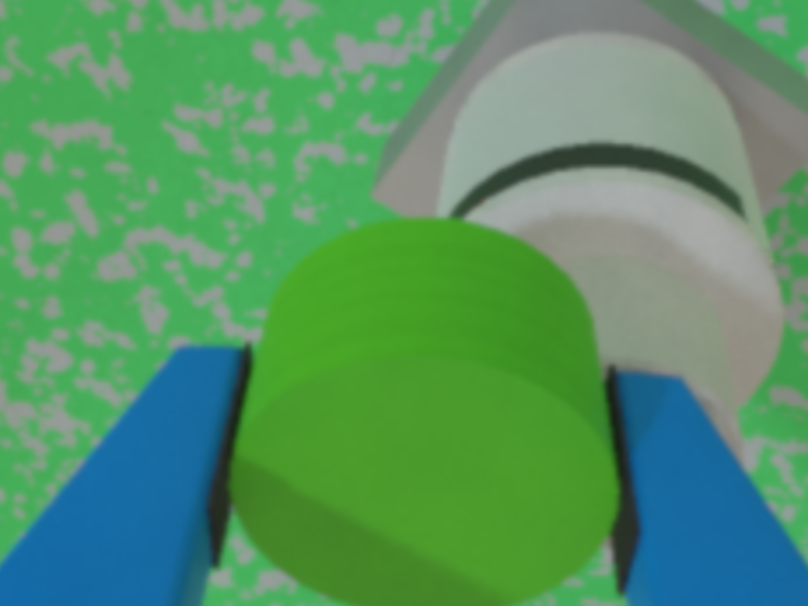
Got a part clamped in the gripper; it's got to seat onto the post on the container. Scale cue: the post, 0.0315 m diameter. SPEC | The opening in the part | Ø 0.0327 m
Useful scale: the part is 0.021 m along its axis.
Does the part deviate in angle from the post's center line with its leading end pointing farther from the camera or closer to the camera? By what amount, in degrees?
0°
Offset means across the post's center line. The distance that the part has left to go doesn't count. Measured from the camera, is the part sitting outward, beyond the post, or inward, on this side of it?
Inward
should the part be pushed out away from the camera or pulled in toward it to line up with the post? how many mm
pushed out away from the camera, 16.5 mm
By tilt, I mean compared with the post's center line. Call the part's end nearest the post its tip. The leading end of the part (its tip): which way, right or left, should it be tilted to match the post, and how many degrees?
Right, 4°
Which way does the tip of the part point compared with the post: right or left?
Left
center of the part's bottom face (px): [428, 352]
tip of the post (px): [602, 463]
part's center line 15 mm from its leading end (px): [423, 456]
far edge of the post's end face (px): [592, 548]
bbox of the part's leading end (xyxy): [263, 215, 596, 466]
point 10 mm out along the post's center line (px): [604, 531]
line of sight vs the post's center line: 46°
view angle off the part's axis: 41°
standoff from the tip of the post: 1.4 mm
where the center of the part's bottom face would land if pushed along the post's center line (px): [429, 344]
